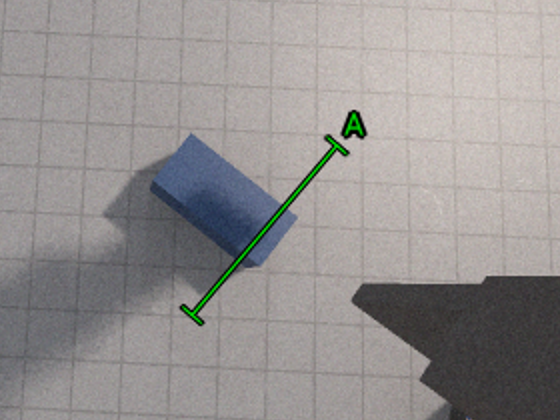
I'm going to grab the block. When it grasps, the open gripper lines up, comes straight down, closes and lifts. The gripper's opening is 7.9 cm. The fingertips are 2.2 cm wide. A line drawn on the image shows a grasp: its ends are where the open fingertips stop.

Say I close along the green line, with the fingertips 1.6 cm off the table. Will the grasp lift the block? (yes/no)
yes
